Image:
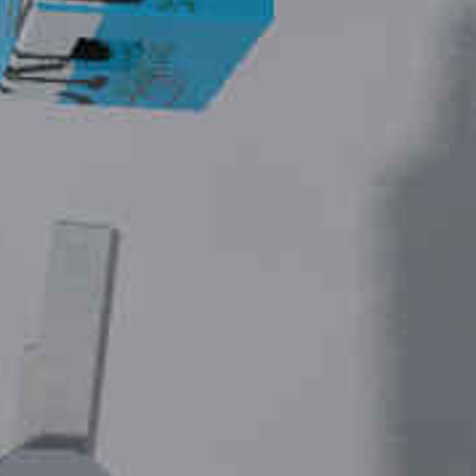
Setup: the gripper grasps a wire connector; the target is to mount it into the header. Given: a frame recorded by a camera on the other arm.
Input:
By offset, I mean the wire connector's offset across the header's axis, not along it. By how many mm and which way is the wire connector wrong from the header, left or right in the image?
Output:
1.0 mm left
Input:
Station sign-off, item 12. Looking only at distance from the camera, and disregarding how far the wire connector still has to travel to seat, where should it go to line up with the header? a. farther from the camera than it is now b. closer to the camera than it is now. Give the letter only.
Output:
b
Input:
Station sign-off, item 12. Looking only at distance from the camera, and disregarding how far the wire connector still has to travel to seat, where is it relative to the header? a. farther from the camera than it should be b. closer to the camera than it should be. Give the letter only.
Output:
a
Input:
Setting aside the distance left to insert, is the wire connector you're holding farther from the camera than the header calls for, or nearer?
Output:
Farther
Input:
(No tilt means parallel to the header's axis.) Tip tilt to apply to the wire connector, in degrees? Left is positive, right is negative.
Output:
+6°
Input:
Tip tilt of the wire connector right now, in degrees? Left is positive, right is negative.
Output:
-6°
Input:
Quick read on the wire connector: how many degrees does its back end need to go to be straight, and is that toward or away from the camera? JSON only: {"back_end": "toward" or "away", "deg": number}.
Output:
{"back_end": "toward", "deg": 10}
